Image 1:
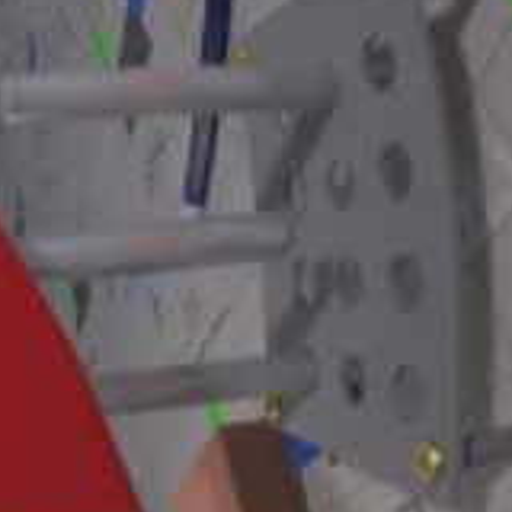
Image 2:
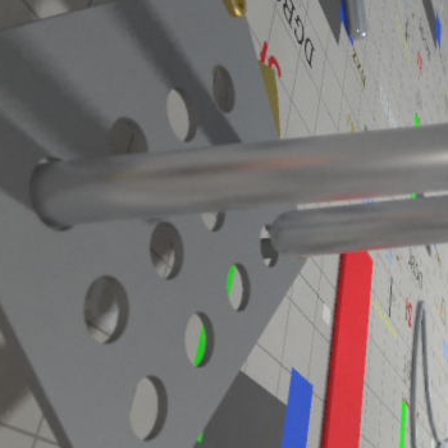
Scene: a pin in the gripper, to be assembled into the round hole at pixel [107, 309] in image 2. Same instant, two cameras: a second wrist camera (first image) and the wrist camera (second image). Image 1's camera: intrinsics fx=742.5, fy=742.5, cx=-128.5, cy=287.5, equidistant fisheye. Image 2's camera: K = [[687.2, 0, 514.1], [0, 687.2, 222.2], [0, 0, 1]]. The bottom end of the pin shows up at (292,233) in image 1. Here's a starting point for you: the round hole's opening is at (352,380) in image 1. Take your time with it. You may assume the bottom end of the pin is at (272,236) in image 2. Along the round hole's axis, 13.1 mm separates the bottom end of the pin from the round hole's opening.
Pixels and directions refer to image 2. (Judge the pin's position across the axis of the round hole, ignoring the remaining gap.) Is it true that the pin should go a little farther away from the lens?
No
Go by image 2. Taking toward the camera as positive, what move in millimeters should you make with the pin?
25.1 mm
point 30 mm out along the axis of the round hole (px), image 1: (204,402)
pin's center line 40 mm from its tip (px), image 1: (62,257)
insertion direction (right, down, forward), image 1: [0.99, -0.09, -0.07]
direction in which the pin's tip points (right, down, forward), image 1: [0.99, -0.10, -0.09]
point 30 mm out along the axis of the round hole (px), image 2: (321,291)
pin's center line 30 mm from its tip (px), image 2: (443,219)
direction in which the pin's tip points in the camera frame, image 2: [-0.99, 0.10, 0.09]
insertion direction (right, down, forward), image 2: [-0.99, 0.09, 0.07]
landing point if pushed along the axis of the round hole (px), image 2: (199,242)
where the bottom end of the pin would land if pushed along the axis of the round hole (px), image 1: (355,229)
